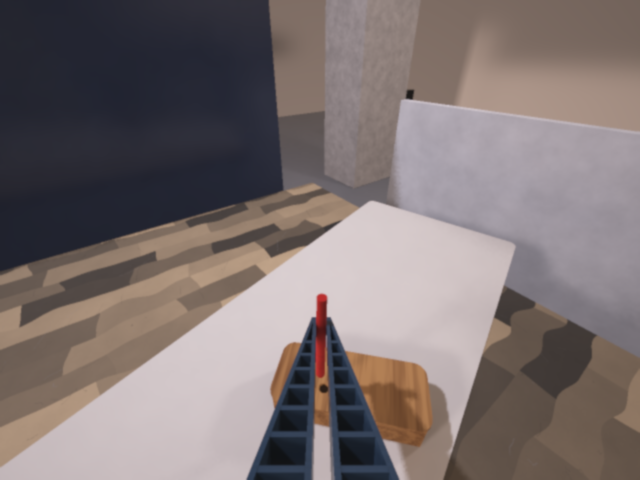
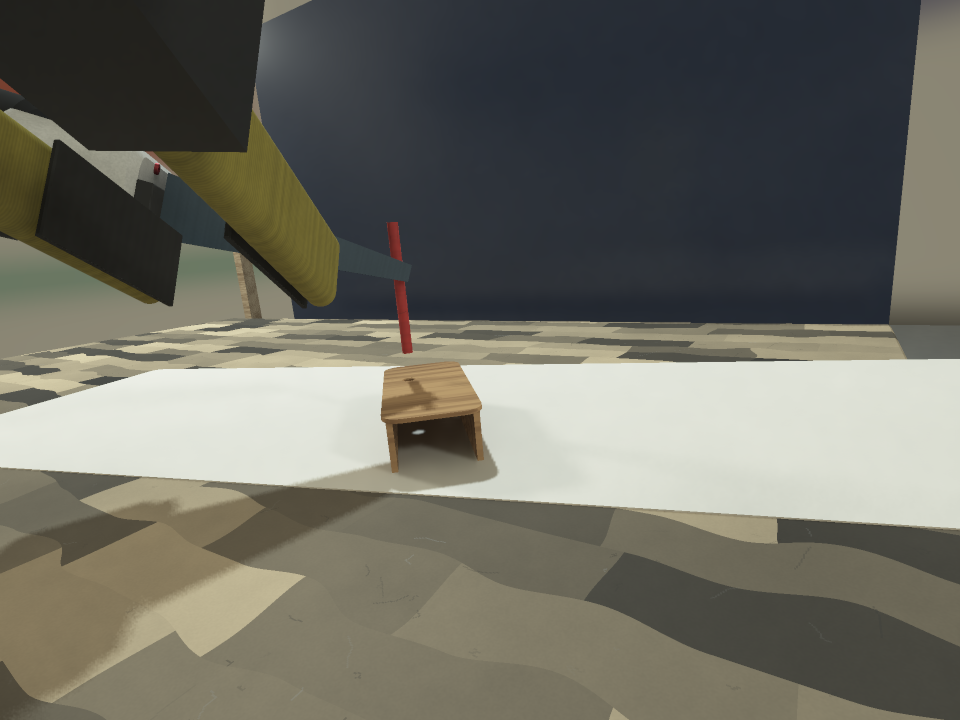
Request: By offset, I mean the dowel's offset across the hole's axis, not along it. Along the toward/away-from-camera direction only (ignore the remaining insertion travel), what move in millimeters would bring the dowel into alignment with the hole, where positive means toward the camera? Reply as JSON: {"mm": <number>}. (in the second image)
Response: {"mm": 3}
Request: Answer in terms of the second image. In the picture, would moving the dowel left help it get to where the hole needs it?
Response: Yes
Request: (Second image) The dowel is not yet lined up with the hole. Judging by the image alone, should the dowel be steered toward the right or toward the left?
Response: Toward the left
